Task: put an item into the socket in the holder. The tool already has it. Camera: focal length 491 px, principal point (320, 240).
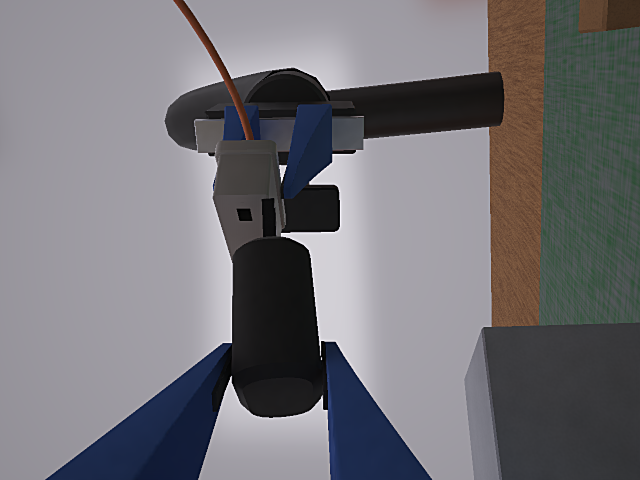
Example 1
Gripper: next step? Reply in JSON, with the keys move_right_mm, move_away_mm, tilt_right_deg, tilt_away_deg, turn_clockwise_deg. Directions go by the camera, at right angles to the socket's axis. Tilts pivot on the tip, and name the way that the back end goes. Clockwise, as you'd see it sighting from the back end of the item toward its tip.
{"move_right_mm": -7.4, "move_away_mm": 7.3, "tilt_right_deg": -5, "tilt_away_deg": 1, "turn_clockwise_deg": -1}

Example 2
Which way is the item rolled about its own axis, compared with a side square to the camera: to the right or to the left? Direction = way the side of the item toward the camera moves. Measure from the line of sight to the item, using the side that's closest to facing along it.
Left
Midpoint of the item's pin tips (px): (271, 224)
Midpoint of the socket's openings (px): (249, 234)
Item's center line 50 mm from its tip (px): (278, 363)
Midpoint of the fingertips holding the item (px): (279, 349)
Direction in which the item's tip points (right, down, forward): [-0.10, -0.81, 0.58]
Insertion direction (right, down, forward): [-0.01, -0.81, 0.58]
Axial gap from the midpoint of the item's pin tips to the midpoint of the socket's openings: 0.3 mm
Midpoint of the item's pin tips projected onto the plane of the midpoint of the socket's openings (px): (271, 223)
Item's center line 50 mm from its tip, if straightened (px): (262, 364)
